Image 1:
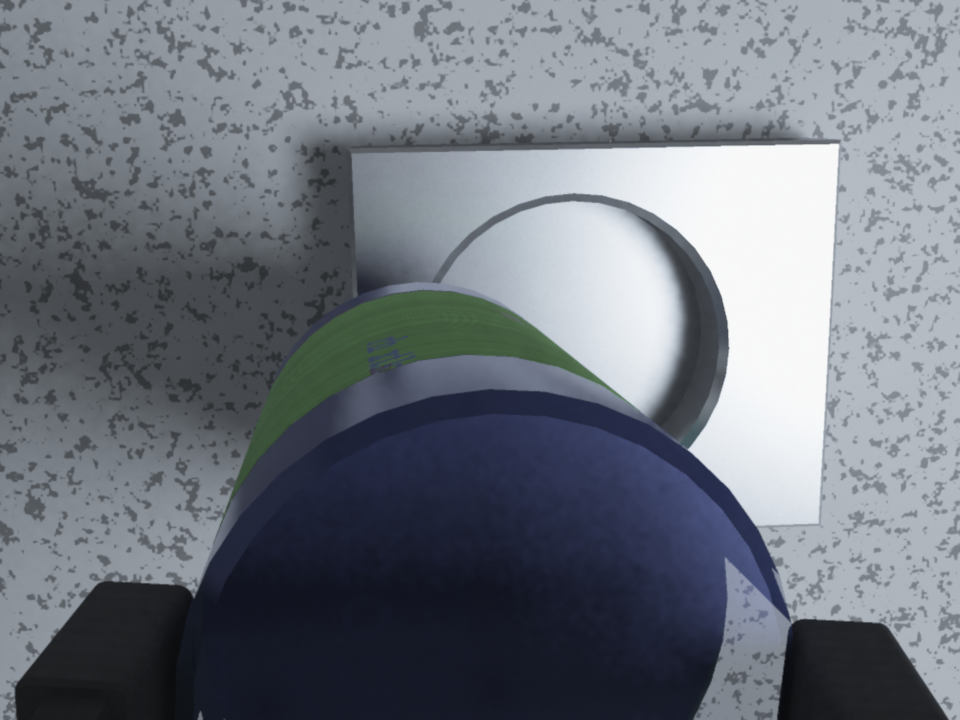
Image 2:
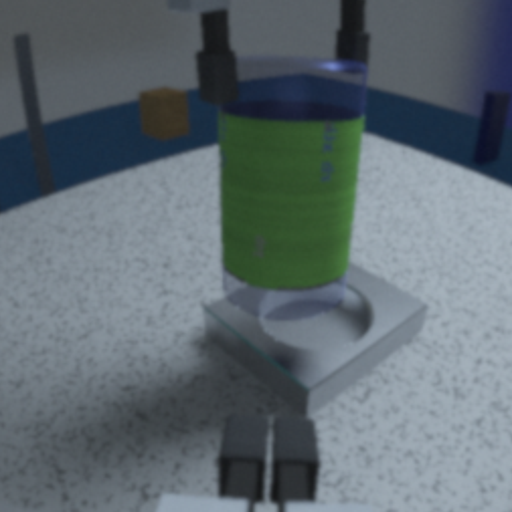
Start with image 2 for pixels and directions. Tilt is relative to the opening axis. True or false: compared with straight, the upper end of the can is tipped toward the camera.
False
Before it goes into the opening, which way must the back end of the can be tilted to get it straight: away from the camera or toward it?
The back end must be tilted 5° toward the camera.
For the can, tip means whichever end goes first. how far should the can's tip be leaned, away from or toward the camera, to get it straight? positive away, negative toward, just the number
+5°
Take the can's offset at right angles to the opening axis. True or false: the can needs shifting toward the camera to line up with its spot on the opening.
False
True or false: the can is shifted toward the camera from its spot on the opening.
True
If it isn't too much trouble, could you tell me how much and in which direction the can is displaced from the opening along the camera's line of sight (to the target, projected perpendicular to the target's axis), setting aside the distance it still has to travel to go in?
32 mm toward the camera
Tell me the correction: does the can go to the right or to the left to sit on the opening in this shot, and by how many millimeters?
To the right, 18 millimeters
